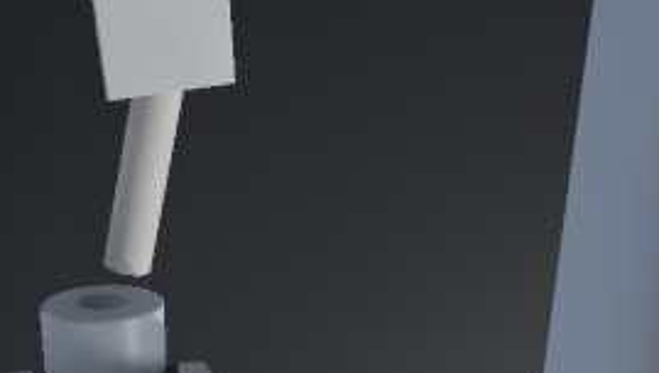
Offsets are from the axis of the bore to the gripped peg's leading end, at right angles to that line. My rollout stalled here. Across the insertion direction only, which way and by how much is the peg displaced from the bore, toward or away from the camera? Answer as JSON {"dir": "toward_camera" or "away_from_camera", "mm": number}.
{"dir": "away_from_camera", "mm": 10.3}

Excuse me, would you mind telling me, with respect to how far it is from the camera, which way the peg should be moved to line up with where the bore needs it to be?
Nearer the camera

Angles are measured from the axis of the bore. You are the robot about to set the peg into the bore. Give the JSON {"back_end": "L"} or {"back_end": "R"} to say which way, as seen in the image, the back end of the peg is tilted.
{"back_end": "R"}

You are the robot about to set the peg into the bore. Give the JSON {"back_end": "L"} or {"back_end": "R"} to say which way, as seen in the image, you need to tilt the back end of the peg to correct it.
{"back_end": "L"}

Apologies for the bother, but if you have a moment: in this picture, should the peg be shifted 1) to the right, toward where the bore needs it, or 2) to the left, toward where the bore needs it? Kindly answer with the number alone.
2

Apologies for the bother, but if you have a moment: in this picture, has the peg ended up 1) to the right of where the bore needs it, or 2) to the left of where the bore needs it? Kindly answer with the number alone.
1

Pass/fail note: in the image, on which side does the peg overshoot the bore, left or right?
Right
